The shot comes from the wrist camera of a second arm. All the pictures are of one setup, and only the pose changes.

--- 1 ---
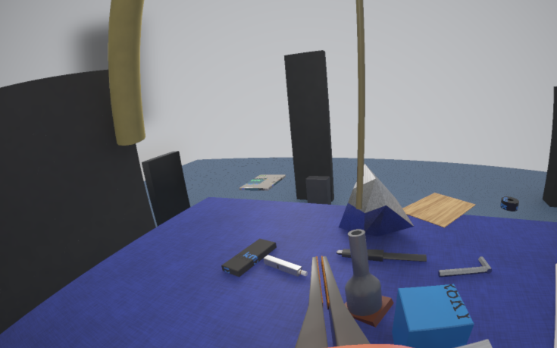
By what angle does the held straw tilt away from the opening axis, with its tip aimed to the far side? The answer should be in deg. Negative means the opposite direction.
7

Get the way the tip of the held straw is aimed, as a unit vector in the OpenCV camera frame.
[0.03, 0.90, 0.44]

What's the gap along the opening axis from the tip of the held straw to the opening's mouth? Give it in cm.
1.71 cm

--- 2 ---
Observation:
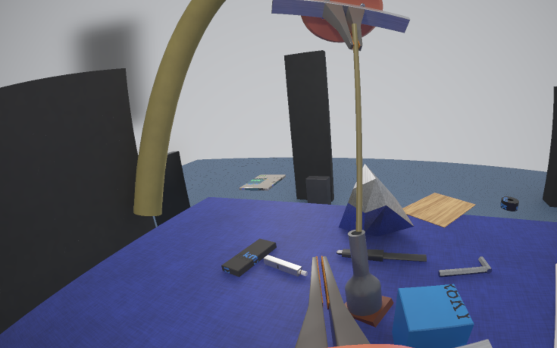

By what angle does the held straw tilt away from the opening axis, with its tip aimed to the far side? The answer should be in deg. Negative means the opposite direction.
-20

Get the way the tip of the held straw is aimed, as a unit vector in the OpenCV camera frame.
[-0.02, 1.00, -0.01]

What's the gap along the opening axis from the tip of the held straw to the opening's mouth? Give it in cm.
0.09 cm

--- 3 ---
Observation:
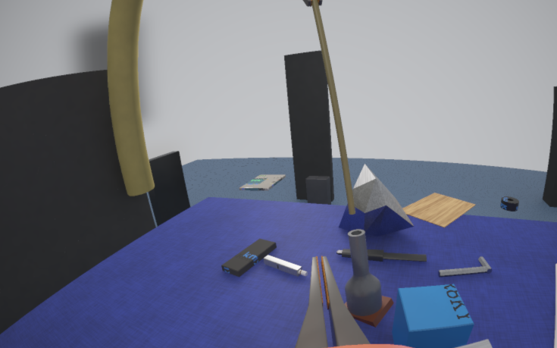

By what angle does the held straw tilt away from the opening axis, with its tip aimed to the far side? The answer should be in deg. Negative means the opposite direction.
0

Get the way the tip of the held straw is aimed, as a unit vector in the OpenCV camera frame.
[0.18, 0.94, 0.30]

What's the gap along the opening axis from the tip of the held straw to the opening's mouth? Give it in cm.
1.43 cm
